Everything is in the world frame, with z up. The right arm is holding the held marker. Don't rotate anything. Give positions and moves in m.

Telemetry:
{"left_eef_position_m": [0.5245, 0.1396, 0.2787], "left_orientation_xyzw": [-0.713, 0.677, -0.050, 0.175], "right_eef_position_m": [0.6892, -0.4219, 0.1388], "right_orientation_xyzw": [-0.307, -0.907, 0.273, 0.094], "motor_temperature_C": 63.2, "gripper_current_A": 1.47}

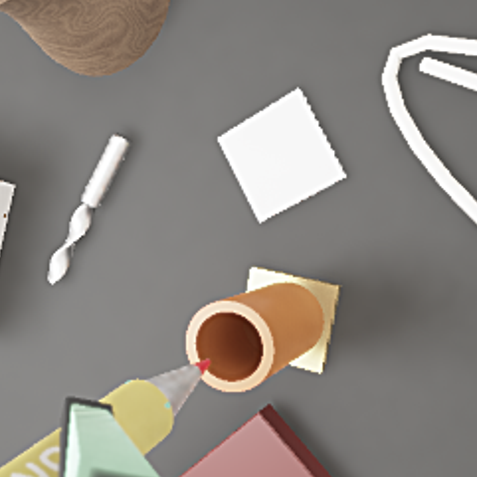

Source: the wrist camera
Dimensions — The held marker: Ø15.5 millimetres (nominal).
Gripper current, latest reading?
1.47 A

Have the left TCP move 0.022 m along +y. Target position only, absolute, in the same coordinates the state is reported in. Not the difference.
[0.5245, 0.1616, 0.2787]
